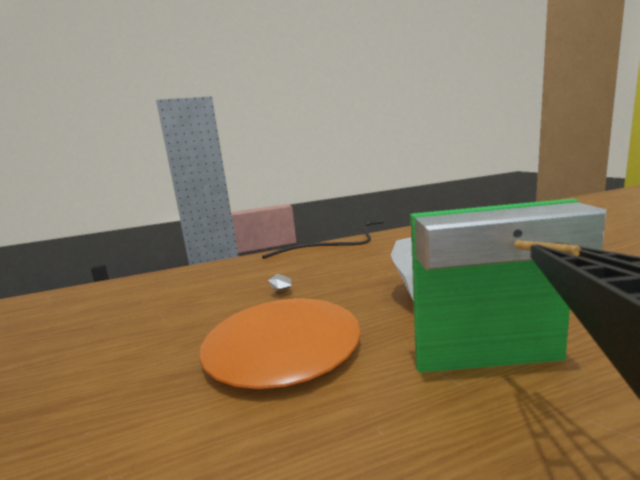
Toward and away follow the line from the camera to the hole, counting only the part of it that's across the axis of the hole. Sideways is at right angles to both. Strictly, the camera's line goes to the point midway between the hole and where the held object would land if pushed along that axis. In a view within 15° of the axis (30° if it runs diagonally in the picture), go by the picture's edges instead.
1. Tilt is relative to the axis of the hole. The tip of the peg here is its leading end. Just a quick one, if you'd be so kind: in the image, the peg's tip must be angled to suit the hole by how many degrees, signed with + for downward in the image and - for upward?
-15°
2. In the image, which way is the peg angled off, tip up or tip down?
Tip down
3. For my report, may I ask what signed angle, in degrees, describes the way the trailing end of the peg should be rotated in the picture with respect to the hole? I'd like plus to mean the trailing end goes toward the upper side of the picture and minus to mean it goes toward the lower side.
-15°
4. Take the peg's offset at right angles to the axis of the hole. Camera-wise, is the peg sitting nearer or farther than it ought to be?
farther
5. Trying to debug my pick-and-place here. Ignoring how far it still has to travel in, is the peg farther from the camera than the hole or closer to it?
Farther
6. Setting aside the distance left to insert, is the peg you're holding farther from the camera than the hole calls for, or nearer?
Farther
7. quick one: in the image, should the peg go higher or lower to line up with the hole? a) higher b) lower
a
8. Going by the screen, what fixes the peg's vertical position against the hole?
Bring it higher
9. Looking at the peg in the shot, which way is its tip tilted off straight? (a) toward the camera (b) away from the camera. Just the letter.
a
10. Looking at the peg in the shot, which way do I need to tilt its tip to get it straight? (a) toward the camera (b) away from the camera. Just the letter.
b
